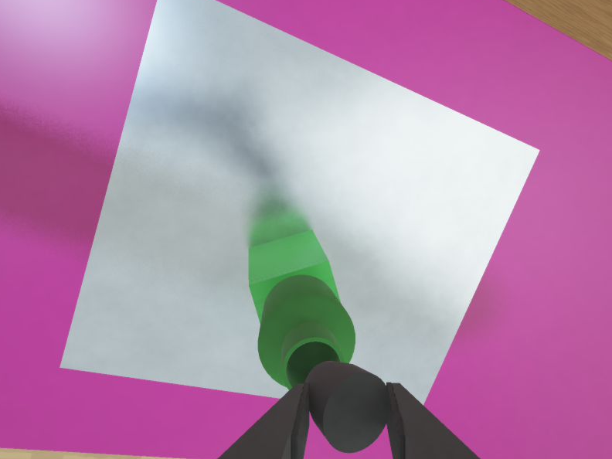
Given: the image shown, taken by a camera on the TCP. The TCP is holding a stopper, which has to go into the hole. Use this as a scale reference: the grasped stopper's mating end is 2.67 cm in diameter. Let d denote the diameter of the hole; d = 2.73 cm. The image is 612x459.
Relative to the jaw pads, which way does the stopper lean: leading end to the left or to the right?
left
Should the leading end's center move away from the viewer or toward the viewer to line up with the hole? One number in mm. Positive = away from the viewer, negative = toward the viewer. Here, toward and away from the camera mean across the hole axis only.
4.5
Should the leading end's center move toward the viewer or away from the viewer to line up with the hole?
away
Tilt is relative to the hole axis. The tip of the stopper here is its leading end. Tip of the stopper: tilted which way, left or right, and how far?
18° to the left
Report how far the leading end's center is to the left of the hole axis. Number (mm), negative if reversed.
-3.6
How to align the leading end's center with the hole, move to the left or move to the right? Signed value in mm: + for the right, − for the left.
-3.6
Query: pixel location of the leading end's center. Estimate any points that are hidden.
[326, 384]
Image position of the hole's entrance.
[313, 368]
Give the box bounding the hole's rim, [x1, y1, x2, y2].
[286, 341, 340, 395]
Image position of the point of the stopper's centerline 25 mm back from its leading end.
[355, 409]
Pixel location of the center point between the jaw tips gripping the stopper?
[348, 402]
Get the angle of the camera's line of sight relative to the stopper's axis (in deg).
33 deg
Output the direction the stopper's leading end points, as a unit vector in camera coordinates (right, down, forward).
[-0.49, 0.01, 0.87]
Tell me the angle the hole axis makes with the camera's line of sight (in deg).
22 deg
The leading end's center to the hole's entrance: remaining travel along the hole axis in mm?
31.9 mm
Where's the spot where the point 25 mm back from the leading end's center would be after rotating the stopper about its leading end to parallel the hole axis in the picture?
[334, 414]
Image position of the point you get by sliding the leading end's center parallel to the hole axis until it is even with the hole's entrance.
[318, 357]
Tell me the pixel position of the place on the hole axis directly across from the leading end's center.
[320, 397]
